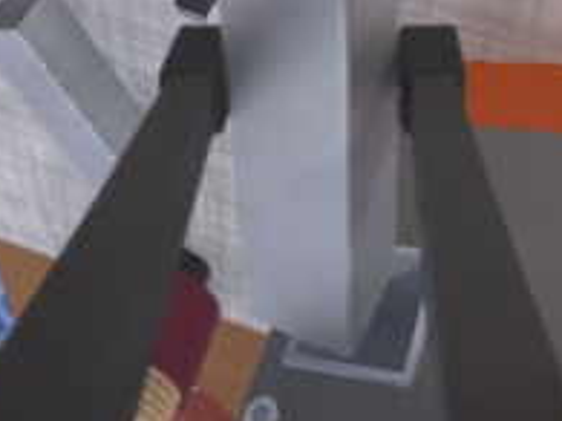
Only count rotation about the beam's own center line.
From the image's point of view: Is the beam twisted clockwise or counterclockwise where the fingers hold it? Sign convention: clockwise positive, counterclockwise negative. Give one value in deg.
23
